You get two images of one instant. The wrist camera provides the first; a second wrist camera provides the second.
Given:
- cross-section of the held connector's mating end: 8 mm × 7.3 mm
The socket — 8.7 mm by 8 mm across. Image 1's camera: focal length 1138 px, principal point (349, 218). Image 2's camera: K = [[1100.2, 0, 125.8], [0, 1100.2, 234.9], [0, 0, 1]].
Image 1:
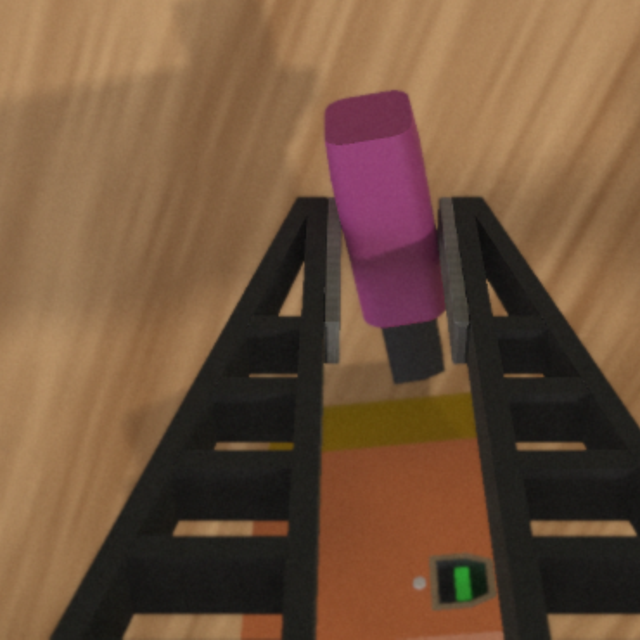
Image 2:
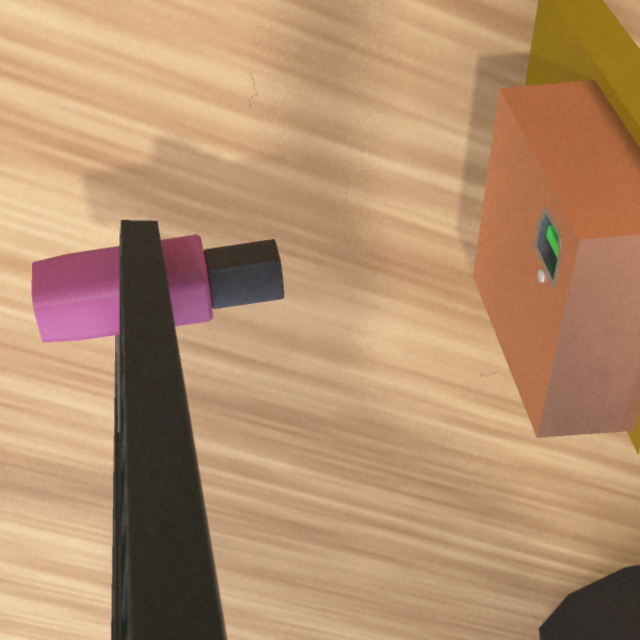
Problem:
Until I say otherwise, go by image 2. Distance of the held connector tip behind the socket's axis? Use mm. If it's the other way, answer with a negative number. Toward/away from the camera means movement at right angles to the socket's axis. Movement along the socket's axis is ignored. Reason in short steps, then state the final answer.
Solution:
Image 2: tip at (279, 266), socket at (548, 243)
Image 1: tip at (418, 363), socket at (462, 580)
Let g be the gap along the axis, d the offset away from image 2's camera, and s the offset downward in image 2
s ≈ 0.1 mm
In image 2 it looks 41.4 mm out along the axis: 0.95 g + 0.31 d = 41.4
In image 1 it looks -2.4 mm across the axis (right is positive): -0.64 d - 0.77 s = -2.4
Solving: g = 42.4 mm, d = 3.6 mm
Answer: 3.6
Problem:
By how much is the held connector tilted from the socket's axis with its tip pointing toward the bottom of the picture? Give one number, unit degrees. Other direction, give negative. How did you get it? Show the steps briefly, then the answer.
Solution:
Tip at (279, 266)
30 mm back along its center line: (99, 293)
If it were straight, that would be at (97, 281)
The difference has a component of 12.1 px toward the bottom of the picture
At about 6.05 px/mm, that's 12.1 / 6.05 = 2.0 mm
Its tail end leans asin(2.0 / 30) = 4° that way, so its tip points toward the top of the picture
Answer: -4
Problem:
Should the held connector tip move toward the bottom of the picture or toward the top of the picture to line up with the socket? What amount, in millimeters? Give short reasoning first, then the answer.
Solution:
Tip at (279, 266), socket at (548, 243)
Gap along the axis ≈ 42.4 mm
Pushed straight in, it lands at (541, 245)
Its miss has a component of 0.7 px toward the bottom of the picture
Scale that way ≈ 6.23 px/mm
Offset = 0.7 / 6.23 = 0.1 mm
Answer: 0.1 mm up
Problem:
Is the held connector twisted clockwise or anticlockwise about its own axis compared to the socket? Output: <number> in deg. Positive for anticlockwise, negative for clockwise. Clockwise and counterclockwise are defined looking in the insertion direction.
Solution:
1
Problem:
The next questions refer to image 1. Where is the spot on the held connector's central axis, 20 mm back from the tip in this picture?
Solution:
(394, 249)
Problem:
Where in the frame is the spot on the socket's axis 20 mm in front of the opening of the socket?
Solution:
(451, 489)
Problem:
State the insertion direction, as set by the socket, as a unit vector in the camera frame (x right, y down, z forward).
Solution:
[0.13, 0.84, 0.52]
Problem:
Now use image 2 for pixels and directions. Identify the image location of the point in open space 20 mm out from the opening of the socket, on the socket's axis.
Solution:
(421, 254)
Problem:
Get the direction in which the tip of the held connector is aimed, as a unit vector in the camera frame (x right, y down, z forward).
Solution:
[0.99, -0.15, -0.05]
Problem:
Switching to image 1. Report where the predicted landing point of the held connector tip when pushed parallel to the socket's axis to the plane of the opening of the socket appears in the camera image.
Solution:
(445, 568)
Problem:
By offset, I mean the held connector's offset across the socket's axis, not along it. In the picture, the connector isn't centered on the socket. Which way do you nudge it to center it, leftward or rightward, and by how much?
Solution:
Rightward, 2.4 mm
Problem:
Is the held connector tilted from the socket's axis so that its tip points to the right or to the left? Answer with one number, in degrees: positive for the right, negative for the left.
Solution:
3
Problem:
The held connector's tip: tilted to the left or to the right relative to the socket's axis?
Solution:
right
